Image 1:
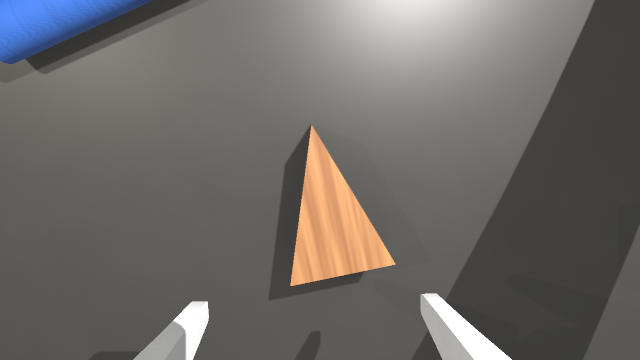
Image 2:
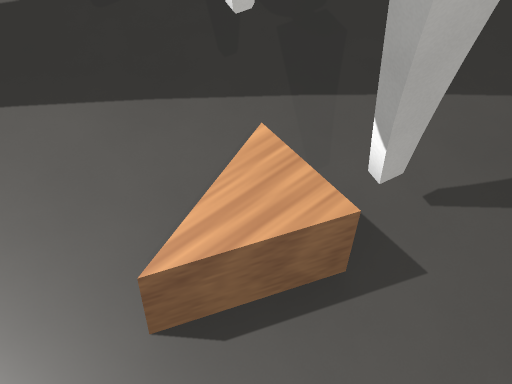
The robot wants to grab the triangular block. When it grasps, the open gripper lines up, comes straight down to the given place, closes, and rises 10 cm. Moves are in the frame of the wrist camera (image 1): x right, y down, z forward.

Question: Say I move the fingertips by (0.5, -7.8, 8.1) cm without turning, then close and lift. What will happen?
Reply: It's held firmly, and lifts cleanly.

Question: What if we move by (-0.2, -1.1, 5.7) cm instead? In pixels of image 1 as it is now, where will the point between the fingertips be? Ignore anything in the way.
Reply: (312, 246)

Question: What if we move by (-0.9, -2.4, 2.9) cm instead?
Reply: (294, 227)

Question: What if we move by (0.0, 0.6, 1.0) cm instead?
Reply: (315, 313)

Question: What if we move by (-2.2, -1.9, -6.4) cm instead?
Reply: (187, 317)

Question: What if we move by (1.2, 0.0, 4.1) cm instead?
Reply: (342, 275)

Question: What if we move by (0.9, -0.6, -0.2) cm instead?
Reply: (340, 289)

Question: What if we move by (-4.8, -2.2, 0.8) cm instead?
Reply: (184, 239)

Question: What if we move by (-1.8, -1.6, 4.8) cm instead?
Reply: (278, 238)
